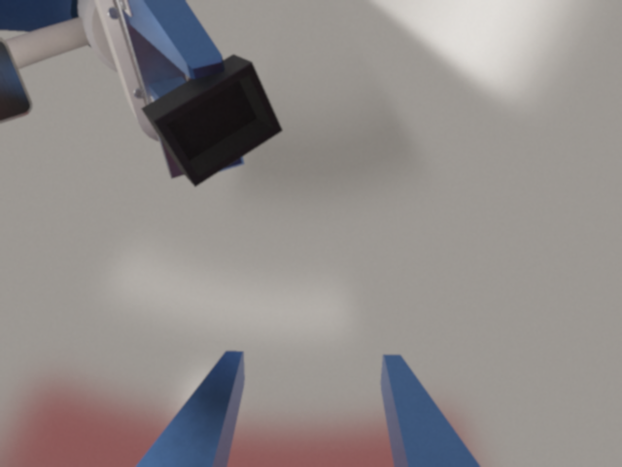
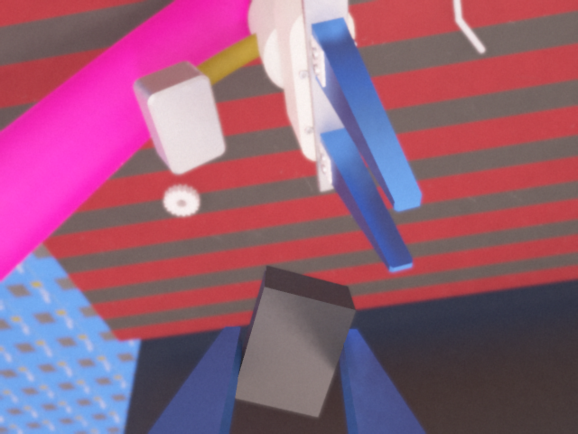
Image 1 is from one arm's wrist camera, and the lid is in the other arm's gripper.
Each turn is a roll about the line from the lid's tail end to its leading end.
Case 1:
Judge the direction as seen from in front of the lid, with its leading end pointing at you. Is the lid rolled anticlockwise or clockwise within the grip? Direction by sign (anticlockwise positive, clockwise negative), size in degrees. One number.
15
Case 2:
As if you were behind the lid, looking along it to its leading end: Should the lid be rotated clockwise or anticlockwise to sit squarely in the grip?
Anticlockwise
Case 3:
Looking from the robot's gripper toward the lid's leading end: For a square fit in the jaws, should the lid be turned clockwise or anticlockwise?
Anticlockwise
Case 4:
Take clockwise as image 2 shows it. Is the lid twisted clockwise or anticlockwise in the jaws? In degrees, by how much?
Clockwise, 15°
